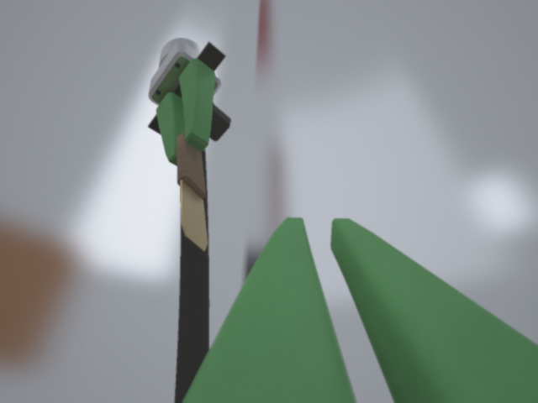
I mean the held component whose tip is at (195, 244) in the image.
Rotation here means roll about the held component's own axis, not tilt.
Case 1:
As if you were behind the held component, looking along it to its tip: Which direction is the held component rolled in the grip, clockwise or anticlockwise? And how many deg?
17.5° anticlockwise
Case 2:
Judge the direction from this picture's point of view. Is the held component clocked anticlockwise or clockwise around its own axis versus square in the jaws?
clockwise
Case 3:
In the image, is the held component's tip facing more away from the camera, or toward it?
toward
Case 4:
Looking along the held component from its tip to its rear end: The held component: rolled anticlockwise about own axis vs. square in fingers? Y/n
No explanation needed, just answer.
no
